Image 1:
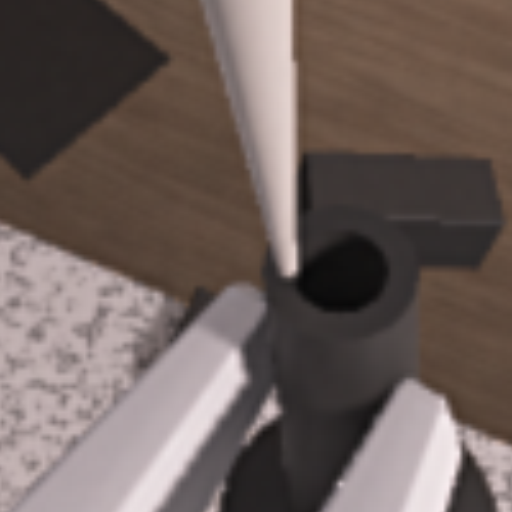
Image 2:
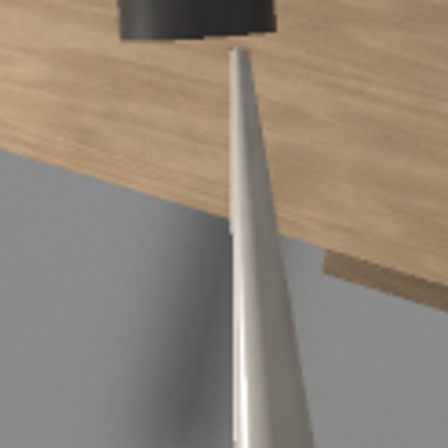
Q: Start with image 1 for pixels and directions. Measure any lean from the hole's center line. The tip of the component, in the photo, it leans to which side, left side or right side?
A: right
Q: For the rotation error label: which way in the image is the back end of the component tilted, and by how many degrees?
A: Left, 2°
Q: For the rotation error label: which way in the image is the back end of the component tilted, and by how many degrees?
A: Left, 2°
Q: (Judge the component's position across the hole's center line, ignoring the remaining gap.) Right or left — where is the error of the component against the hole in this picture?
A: Left
